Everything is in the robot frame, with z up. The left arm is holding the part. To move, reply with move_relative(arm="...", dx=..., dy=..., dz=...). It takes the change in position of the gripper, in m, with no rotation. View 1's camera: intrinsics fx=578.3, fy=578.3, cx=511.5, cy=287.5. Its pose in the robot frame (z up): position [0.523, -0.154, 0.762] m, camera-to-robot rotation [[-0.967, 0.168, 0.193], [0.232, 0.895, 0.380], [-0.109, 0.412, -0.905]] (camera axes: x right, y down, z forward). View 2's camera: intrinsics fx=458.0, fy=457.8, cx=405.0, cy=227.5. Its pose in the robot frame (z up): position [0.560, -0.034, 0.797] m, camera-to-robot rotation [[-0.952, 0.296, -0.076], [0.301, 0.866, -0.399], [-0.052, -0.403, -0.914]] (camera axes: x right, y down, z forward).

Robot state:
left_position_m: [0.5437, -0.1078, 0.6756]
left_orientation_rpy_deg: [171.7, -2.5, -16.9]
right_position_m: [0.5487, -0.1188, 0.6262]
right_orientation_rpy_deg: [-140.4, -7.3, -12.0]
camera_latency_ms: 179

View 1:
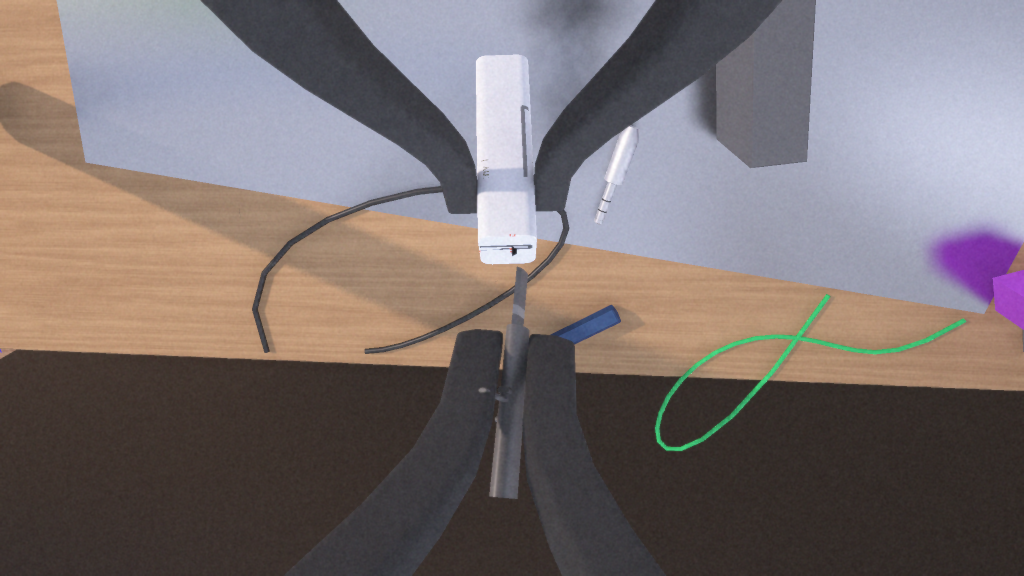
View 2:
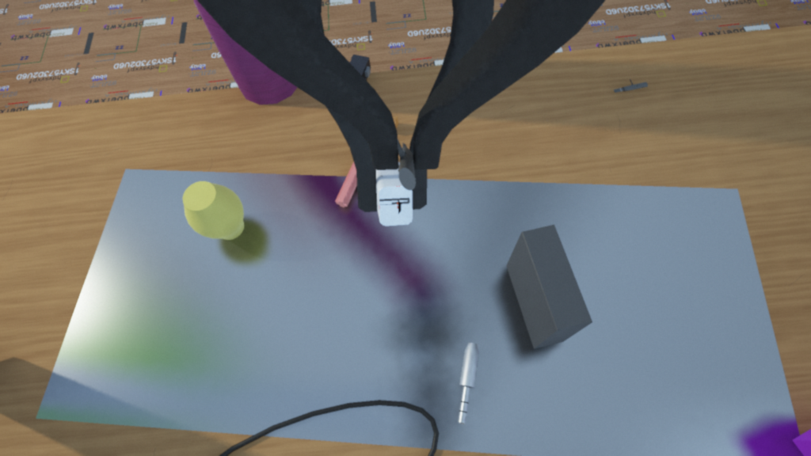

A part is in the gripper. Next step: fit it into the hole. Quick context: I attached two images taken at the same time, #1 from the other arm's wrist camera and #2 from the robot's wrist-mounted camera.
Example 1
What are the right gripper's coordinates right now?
[0.5487, -0.1188, 0.6262]
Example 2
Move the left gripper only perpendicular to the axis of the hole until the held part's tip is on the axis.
move_relative(arm="left", dx=0.0071, dy=0.0167, dz=-0.0181)
